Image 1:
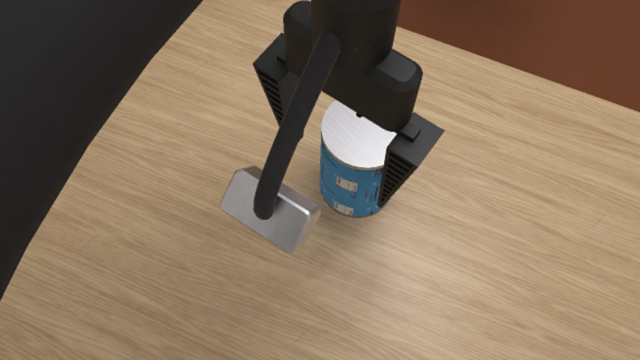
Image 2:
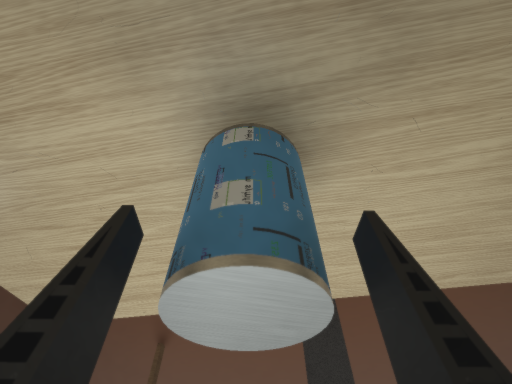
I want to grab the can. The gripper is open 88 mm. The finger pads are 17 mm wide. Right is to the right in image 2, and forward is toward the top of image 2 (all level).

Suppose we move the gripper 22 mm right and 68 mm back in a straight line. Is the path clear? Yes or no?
No
